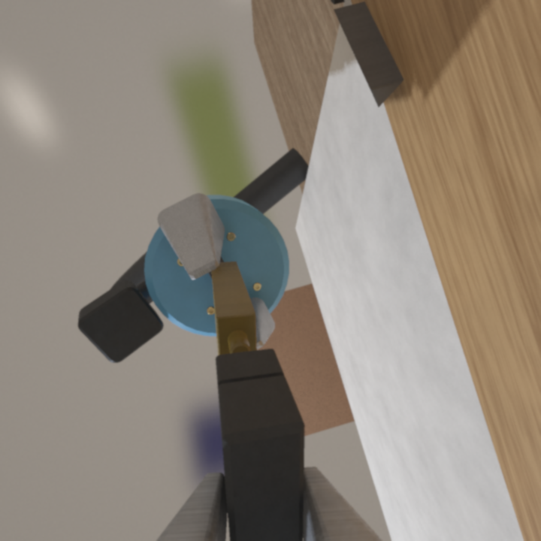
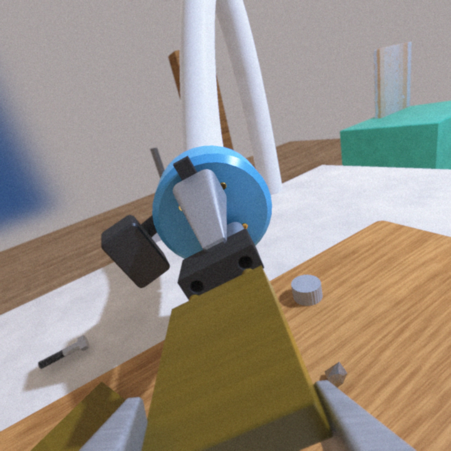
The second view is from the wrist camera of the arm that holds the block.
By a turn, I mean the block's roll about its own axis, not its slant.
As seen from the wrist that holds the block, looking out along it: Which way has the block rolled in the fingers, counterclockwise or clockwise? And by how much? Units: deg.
Counterclockwise, 24°

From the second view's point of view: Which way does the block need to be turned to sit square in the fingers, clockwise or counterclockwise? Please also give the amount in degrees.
Clockwise, 24°

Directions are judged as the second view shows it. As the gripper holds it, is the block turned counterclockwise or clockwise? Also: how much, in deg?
Counterclockwise, 24°
